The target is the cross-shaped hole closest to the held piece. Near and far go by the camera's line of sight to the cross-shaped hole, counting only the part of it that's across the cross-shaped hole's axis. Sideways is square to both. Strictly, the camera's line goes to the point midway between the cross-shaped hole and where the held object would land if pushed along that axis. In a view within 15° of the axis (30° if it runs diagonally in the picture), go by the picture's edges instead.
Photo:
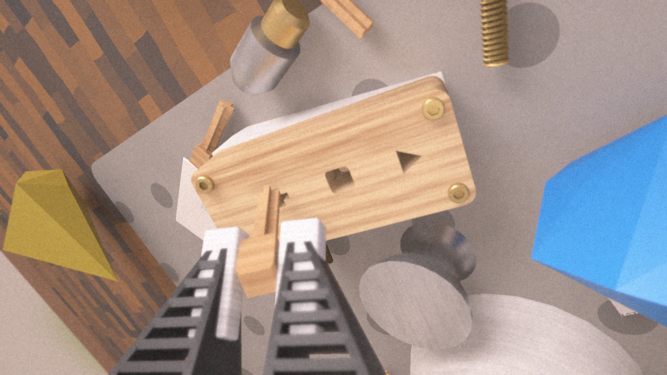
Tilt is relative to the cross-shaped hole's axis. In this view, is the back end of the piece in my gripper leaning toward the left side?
No
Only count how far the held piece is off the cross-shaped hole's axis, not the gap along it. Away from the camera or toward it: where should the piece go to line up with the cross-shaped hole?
Away from it
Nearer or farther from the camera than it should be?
nearer
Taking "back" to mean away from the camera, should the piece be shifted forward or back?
back
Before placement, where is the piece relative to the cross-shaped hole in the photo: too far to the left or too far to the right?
It's too far to the left.
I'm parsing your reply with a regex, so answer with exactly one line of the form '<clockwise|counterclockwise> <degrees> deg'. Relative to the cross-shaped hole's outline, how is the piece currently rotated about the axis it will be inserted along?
clockwise 9 deg
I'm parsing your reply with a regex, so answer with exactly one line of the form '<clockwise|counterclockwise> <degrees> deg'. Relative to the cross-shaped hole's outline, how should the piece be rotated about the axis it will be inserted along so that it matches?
counterclockwise 9 deg
